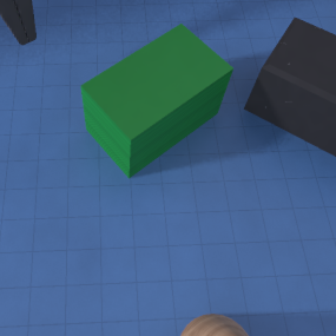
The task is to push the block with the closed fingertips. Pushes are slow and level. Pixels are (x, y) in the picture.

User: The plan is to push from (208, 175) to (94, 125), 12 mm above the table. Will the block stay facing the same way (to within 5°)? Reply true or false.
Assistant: false
